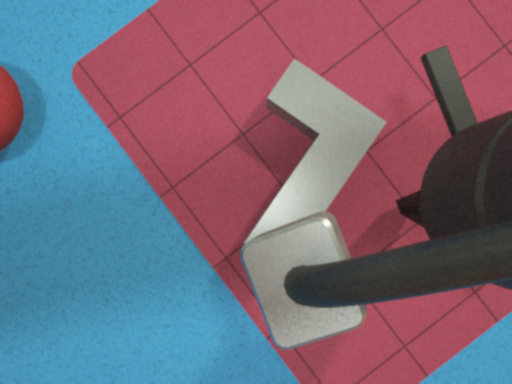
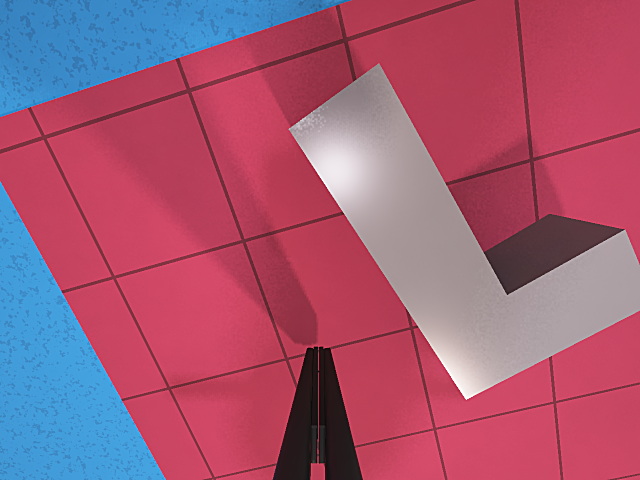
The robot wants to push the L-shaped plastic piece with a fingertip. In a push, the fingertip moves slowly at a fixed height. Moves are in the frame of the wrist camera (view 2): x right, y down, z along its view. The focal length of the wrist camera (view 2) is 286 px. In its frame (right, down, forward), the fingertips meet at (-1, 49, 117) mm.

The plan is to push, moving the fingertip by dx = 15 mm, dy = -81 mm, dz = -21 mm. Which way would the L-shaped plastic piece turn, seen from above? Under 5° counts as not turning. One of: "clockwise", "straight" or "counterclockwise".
clockwise

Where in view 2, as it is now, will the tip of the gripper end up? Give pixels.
(362, 145)

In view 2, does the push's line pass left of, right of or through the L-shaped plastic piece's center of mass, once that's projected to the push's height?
Left of it

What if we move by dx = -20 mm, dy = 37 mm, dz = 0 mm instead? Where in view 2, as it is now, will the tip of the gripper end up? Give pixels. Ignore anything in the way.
(270, 450)

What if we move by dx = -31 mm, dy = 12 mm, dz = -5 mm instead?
(239, 395)

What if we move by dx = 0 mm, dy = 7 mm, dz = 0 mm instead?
(318, 378)

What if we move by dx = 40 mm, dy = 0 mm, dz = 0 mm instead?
(416, 360)
